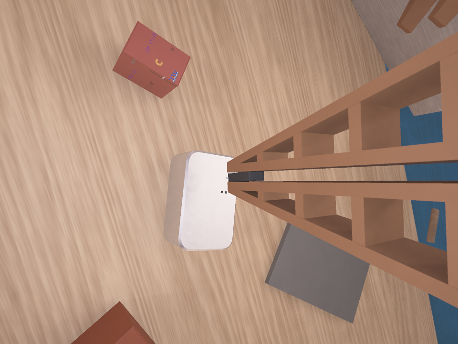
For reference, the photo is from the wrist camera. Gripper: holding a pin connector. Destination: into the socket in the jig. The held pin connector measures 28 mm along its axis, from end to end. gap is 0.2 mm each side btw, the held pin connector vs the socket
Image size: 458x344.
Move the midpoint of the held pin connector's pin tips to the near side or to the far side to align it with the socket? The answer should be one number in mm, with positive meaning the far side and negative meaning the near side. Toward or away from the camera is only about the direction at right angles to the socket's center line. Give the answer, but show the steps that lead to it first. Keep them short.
Tip at (229, 177), socket at (224, 192)
Gap along the axis ≈ 19.0 mm
Pushed straight in, it lands at (210, 178)
Its miss has a component of 14.3 px to the near side
Scale that way ≈ 1.72 px/mm
Offset = 14.3 / 1.72 = 8.3 mm
Final answer: +8.3
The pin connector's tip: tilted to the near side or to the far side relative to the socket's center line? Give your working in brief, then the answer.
If it were straight, the pin connector would be seen about 31° from end-on
It's seen about 20° from end-on
Its rear end leans 31 - 20 = 11° to the near side, so its tip points to the far side
Final answer: Far side
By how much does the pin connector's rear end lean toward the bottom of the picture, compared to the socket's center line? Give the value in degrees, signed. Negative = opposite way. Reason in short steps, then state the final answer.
Tip at (229, 177)
20 mm back along its center line: (247, 176)
If it were straight, that would be at (256, 177)
The difference has a component of 0.5 px toward the top of the picture
At about 2.59 px/mm, that's 0.5 / 2.59 = 0.2 mm
Its rear end leans asin(0.2 / 20) = 1° that way, so its tip points toward the bottom of the picture
Final answer: -1
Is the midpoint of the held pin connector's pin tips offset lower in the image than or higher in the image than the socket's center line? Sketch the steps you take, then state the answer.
Tip at (229, 177), socket at (224, 192)
Gap along the axis ≈ 19.0 mm
Pushed straight in, it lands at (210, 178)
Its miss has a component of 13.5 px toward the top of the picture
Scale that way ≈ 1.96 px/mm
Offset = 13.5 / 1.96 = 6.9 mm
Final answer: Higher
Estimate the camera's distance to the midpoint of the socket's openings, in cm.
15.2 cm
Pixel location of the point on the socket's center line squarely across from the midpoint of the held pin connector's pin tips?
(244, 193)
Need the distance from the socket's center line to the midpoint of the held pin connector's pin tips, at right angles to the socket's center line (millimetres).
10.8 mm
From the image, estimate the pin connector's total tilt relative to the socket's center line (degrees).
11 deg
